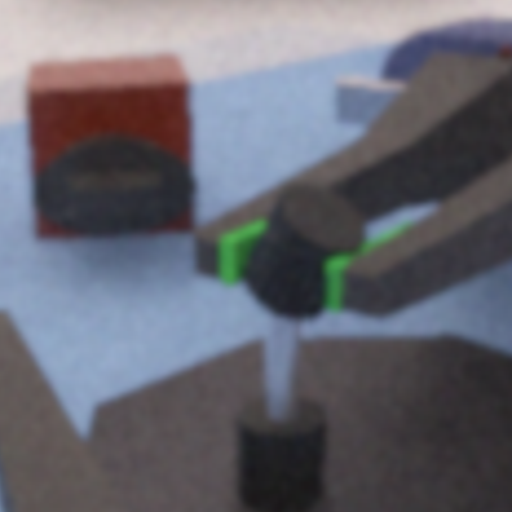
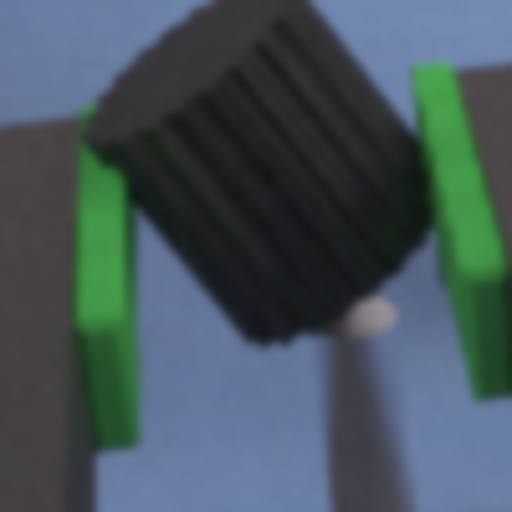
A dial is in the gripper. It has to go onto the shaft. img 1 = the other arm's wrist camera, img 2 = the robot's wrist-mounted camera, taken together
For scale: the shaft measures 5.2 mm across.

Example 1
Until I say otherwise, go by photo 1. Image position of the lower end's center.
(284, 287)

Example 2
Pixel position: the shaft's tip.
(283, 310)

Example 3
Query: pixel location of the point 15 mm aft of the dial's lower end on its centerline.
(323, 218)

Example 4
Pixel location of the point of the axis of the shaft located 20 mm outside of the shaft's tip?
(284, 189)

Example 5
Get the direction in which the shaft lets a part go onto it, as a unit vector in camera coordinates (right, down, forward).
[0.08, 0.96, 0.28]

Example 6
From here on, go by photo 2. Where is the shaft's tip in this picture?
(352, 317)

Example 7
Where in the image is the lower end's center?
(346, 257)

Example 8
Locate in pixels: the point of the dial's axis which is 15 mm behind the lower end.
(191, 63)

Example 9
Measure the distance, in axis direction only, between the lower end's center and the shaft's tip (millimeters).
3.9 mm

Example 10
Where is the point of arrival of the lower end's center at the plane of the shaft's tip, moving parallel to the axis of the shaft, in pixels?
(352, 317)

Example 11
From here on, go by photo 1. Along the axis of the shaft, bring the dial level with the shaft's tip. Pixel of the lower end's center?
(283, 310)

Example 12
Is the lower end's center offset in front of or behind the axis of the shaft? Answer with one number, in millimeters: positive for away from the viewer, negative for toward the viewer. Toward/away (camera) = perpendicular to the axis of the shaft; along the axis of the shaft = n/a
0.0

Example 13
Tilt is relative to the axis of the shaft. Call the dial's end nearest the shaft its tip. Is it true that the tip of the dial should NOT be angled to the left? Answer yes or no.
yes

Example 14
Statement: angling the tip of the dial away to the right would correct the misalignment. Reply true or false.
true

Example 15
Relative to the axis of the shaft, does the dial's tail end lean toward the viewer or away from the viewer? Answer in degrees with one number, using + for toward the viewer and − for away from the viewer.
20

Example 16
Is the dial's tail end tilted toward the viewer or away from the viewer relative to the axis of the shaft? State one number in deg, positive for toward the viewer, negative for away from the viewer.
20

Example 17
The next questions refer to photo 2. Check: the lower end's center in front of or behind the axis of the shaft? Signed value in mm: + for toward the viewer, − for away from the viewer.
0.0

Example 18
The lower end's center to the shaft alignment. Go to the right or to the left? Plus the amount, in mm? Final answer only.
0.0 mm
